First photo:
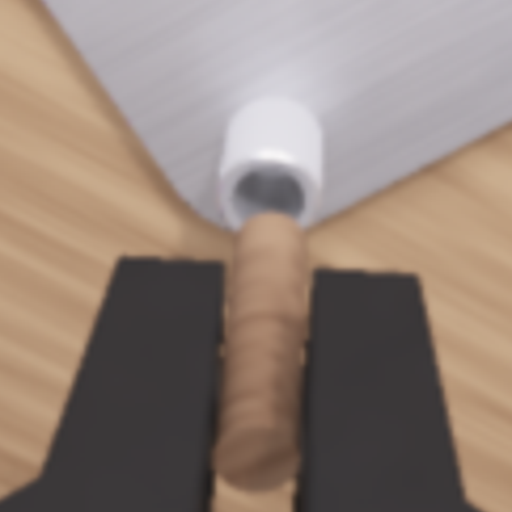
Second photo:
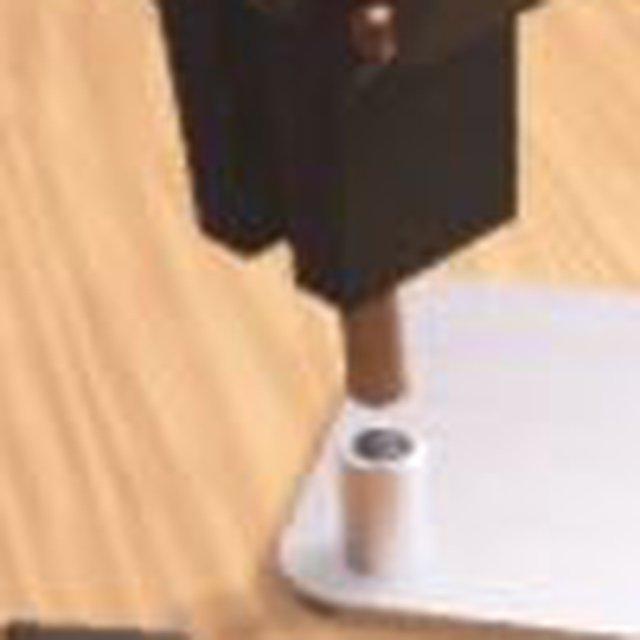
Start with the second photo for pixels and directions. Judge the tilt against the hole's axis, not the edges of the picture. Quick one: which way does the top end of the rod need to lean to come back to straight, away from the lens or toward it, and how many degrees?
Away from the lens, 4°
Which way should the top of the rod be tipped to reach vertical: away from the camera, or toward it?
away
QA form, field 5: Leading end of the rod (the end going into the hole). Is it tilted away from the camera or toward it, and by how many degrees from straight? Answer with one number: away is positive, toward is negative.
4°
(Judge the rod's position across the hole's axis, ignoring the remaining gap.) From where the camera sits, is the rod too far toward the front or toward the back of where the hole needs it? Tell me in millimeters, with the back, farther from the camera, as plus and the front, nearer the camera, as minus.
-0.9 mm
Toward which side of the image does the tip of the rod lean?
Right
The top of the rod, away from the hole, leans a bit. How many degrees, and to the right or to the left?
4° to the left
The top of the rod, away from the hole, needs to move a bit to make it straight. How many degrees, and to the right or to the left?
4° to the right
